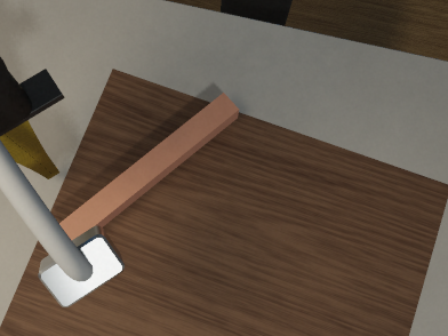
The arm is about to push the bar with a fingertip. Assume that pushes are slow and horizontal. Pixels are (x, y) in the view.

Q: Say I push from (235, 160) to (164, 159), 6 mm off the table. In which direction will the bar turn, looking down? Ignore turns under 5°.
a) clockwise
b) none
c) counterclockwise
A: c
